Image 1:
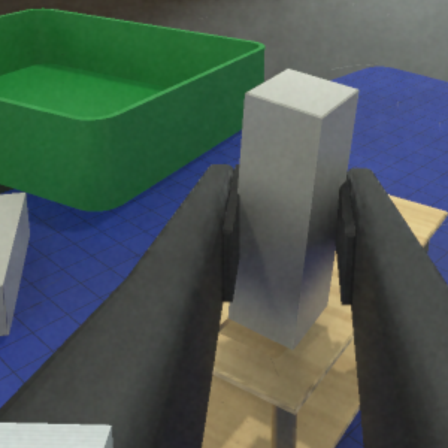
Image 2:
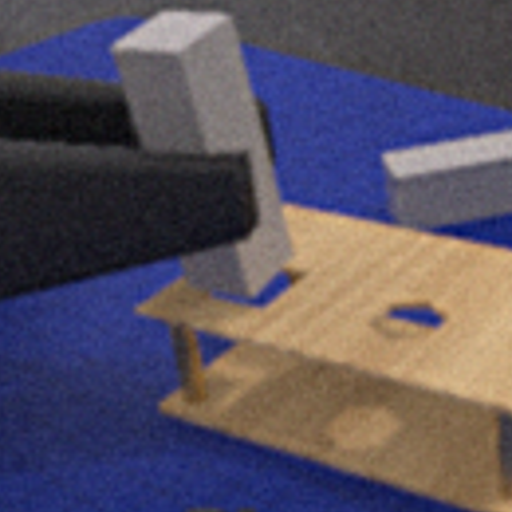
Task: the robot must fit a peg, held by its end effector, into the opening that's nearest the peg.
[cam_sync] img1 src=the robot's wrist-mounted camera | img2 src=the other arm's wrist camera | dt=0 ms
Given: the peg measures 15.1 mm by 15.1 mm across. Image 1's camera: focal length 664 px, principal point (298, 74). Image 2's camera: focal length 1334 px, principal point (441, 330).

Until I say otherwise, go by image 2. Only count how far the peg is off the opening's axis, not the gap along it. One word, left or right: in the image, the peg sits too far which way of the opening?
left

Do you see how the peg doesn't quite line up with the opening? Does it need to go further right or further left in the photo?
It needs to go further right.

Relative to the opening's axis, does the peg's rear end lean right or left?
Left

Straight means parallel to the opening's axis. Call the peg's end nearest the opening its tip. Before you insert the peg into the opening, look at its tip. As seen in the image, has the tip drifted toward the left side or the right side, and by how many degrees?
The right side, 5.4 degrees

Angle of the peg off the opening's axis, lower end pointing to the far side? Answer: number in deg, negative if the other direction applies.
+3.0

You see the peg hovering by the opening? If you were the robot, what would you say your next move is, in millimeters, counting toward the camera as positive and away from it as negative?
-2.3 mm

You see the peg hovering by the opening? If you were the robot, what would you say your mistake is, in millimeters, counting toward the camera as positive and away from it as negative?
+2.3 mm

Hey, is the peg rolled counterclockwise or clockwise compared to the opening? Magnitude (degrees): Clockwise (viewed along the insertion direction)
Counterclockwise, 2.2°

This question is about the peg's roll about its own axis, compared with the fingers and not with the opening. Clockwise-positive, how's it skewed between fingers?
+28.4°

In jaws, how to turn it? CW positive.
-28.4°
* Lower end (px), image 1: (278, 312)
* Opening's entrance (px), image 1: (265, 323)
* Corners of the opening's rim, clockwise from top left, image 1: (213, 330), (255, 292), (315, 316), (277, 359)
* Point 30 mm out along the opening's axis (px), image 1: (267, 195)
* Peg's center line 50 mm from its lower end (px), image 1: (303, 92)
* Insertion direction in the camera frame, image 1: [-0.03, 0.95, 0.30]
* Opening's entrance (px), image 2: (255, 283)
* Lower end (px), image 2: (242, 272)
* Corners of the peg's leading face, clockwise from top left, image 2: (189, 288), (233, 247), (295, 257), (251, 299)
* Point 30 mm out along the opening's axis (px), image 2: (231, 142)
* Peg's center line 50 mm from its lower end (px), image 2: (171, 32)
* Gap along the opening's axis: 4.0 mm
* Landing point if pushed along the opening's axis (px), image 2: (245, 290)
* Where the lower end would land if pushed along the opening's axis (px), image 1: (278, 328)
